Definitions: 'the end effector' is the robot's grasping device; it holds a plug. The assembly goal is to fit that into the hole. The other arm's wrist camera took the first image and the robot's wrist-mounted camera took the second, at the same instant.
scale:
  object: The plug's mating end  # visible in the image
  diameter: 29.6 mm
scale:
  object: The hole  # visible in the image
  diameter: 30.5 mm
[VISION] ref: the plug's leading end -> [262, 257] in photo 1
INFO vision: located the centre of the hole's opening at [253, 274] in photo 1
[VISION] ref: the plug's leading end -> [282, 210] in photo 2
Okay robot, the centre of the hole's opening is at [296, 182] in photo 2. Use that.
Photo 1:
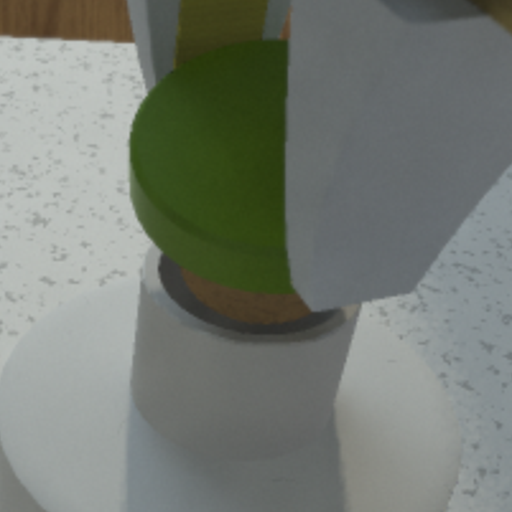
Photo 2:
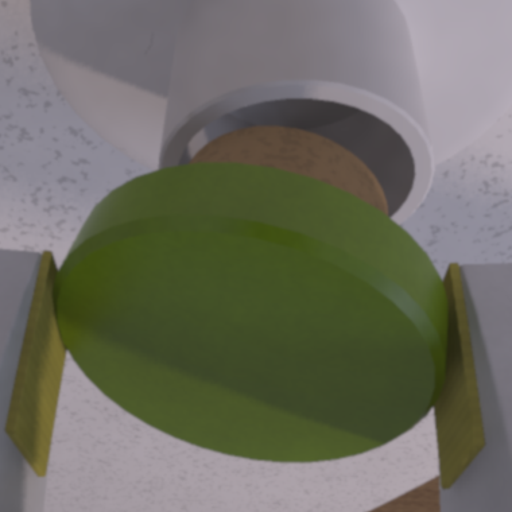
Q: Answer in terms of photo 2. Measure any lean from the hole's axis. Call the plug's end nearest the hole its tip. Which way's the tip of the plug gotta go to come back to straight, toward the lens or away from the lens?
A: Toward
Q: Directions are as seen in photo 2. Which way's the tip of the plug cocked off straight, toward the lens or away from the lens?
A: Away
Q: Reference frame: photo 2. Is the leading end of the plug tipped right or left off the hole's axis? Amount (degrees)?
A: 10° right
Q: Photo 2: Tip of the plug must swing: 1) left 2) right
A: 1
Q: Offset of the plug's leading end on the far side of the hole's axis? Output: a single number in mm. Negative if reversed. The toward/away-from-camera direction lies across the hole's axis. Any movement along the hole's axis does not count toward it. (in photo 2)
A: -0.1
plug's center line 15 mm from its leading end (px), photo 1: [272, 187]
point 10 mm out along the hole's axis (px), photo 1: [263, 220]
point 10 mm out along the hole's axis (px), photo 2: [297, 247]
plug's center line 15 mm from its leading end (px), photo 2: [257, 300]
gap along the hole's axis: 4.5 mm
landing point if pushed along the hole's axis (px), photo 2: [282, 182]
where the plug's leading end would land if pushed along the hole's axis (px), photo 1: [258, 281]
